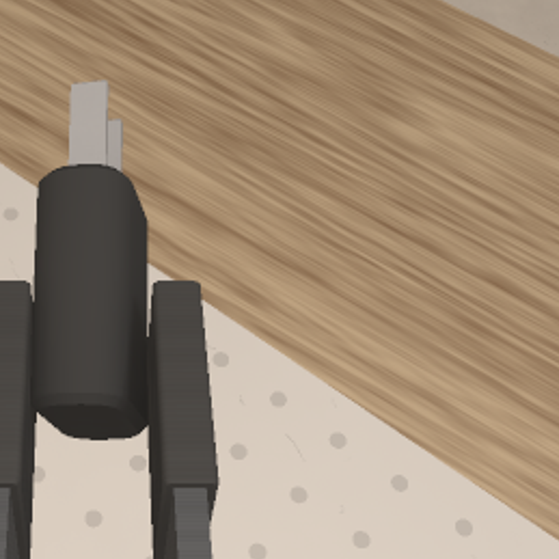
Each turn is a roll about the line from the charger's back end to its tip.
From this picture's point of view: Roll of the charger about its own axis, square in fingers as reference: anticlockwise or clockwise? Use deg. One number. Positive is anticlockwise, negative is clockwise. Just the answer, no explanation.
+13

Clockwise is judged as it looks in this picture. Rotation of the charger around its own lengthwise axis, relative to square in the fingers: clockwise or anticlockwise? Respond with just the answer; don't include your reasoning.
Anticlockwise

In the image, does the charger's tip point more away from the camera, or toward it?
Away
